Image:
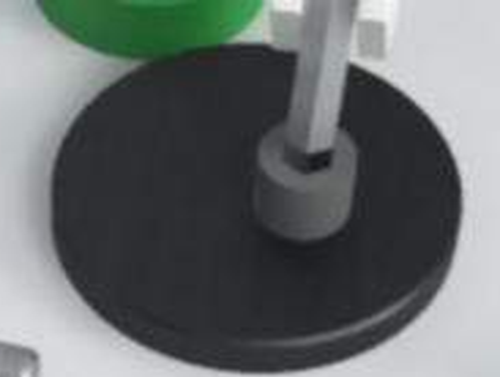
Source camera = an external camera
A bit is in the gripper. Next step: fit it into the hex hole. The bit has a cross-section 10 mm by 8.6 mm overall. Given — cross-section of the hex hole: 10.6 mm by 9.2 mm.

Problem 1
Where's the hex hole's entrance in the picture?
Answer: [307, 154]
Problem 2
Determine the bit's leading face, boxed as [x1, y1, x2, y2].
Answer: [288, 121, 331, 152]
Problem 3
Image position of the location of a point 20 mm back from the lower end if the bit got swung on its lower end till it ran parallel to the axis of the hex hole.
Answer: [319, 56]
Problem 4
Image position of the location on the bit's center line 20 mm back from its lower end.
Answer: [324, 53]
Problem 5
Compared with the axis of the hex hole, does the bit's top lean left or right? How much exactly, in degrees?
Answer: 2° right
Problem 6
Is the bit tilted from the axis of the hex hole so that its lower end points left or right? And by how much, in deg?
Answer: 2° left
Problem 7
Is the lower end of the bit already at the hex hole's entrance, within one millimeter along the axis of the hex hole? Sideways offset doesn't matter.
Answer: No
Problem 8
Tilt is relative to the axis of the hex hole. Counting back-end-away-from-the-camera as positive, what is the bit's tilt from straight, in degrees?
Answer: 2 degrees
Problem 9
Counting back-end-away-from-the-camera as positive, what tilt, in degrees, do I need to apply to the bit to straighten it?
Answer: -2 degrees
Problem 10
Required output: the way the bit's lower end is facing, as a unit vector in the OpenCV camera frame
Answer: [-0.03, 0.56, 0.83]
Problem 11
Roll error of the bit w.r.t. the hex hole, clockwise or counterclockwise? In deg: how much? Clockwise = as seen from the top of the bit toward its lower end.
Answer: 1° counterclockwise
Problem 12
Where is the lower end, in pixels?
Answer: [310, 137]
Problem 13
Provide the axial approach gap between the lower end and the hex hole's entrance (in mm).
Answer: 4.5
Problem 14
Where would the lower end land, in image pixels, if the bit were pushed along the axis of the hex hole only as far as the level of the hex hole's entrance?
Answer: [308, 154]
